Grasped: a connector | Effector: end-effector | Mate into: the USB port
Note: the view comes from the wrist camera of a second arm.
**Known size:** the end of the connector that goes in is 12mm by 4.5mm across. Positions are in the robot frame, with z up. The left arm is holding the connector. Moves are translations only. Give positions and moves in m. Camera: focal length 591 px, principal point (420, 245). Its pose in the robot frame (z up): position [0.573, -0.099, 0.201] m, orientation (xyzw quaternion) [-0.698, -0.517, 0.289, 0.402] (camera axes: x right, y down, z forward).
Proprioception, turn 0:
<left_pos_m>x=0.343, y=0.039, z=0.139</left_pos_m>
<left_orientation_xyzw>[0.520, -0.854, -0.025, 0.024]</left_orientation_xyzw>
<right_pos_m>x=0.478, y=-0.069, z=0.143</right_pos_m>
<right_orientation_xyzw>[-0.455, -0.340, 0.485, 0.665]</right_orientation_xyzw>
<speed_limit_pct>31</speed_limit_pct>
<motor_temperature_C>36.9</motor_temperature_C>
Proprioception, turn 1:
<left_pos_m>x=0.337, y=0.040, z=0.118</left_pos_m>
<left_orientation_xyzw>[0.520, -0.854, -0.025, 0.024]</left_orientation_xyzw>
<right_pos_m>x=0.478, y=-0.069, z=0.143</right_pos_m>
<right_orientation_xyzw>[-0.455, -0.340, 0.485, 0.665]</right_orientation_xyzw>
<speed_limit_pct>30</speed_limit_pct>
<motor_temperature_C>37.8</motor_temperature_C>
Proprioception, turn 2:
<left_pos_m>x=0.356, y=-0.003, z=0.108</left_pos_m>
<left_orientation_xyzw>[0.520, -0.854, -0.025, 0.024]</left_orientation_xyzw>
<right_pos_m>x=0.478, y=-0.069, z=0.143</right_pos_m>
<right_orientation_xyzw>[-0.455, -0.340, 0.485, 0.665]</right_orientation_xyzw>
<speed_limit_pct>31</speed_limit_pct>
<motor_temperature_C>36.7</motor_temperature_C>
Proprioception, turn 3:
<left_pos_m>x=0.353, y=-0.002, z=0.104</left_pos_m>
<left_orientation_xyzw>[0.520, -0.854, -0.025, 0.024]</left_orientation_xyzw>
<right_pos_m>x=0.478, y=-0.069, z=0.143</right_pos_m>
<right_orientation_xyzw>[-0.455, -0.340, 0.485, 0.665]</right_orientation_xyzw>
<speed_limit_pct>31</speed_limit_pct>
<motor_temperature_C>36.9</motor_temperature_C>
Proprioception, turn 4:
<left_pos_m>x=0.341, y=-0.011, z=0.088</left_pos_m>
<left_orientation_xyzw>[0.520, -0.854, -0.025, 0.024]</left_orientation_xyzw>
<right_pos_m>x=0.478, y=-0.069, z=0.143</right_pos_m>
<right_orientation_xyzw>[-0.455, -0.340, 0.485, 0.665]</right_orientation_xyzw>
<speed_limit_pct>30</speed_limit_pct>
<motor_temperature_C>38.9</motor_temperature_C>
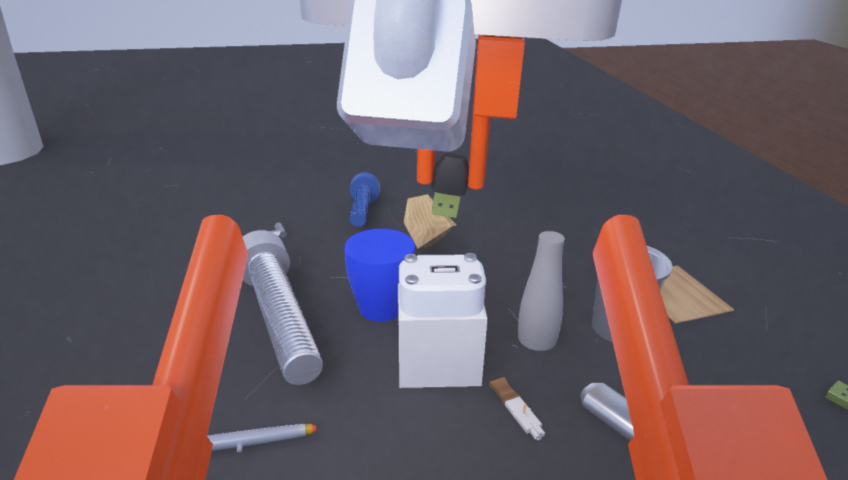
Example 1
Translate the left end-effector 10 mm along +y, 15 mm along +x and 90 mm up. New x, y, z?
x=0.356, y=-0.001, z=0.178
